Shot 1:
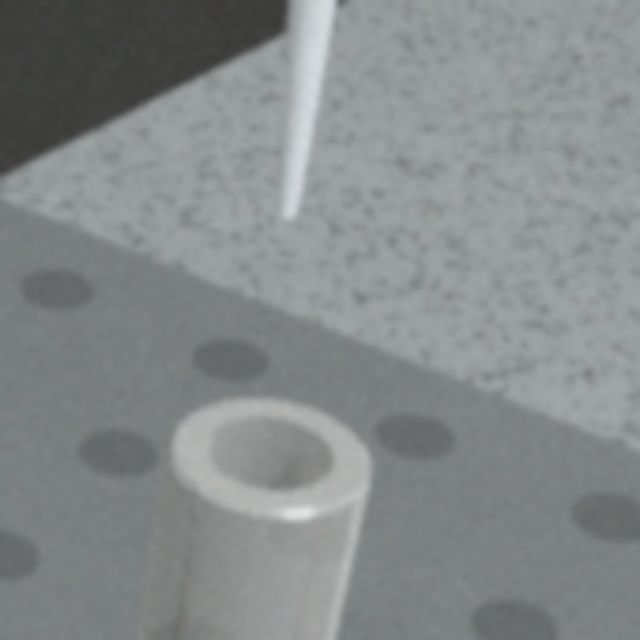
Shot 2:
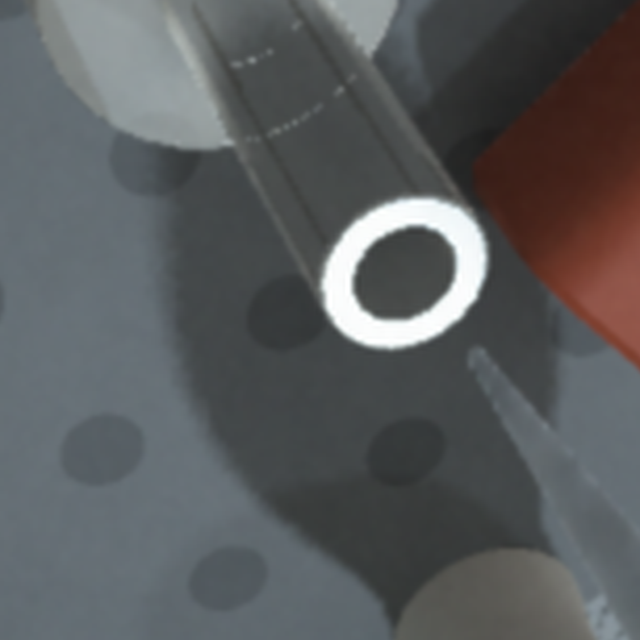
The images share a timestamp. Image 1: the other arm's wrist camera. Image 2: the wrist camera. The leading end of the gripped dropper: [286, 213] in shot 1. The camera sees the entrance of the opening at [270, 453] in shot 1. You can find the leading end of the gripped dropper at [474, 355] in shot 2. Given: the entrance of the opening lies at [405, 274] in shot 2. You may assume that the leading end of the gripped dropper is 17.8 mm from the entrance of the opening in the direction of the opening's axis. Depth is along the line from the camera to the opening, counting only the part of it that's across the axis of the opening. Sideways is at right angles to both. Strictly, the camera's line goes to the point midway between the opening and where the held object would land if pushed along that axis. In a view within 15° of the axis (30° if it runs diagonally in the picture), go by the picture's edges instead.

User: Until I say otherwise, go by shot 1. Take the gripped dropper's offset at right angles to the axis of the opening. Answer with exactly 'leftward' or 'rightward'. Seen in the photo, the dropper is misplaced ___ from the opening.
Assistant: leftward
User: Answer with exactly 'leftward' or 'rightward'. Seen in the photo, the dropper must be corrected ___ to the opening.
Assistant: rightward
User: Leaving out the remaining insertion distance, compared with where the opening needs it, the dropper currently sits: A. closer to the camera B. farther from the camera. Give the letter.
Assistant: B
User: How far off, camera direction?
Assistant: 2.7 mm too far from the camera.
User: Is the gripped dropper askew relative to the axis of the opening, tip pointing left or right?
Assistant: right
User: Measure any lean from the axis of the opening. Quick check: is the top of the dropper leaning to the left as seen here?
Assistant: Yes.
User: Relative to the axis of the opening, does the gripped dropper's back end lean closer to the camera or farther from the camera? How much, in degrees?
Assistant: farther, 4°
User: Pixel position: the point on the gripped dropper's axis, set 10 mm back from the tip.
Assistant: [303, 73]
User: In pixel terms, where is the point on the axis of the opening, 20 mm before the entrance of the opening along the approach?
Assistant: [315, 208]
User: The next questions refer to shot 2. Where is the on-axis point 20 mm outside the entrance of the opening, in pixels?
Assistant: [483, 404]
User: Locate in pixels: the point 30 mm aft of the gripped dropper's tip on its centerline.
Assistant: [617, 556]
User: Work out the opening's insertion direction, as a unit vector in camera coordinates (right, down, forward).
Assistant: [-0.27, -0.65, 0.71]
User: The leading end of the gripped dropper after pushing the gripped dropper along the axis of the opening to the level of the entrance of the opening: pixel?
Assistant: [404, 240]
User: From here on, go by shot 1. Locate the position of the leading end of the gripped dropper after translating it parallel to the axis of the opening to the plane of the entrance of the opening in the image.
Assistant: [247, 428]
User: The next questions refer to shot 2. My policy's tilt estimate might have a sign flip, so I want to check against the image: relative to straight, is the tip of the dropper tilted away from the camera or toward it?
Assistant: The tip is tilted away from the camera.
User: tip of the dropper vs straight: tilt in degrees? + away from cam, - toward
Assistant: +4°
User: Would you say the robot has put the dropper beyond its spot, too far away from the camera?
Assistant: No
